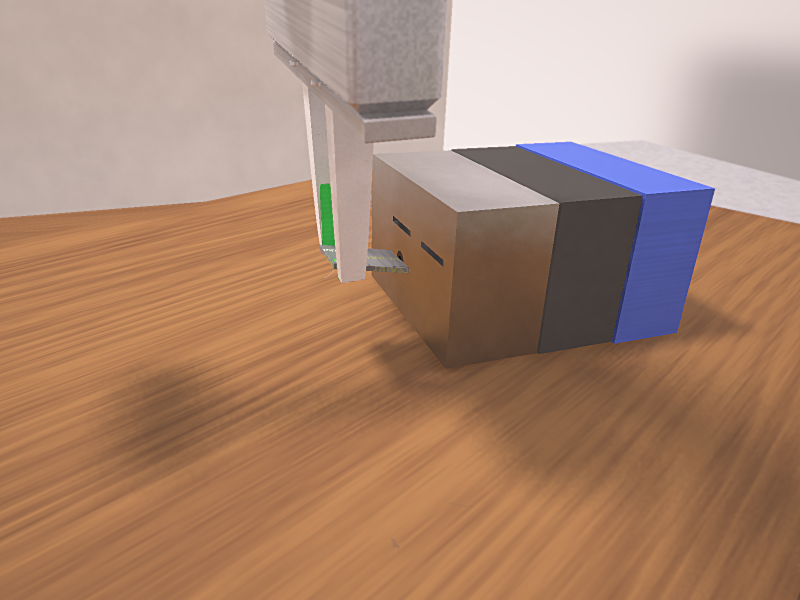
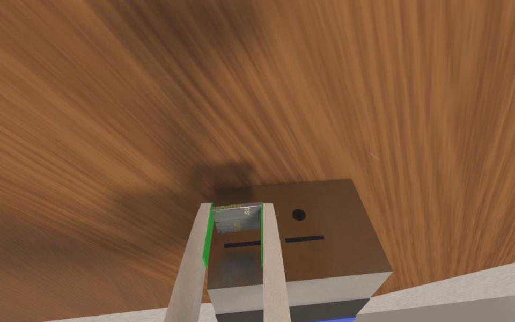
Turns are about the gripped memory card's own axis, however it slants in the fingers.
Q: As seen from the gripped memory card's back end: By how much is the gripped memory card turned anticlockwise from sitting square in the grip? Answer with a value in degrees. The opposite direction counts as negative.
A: 7

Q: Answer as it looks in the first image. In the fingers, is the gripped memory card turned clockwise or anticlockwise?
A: Anticlockwise
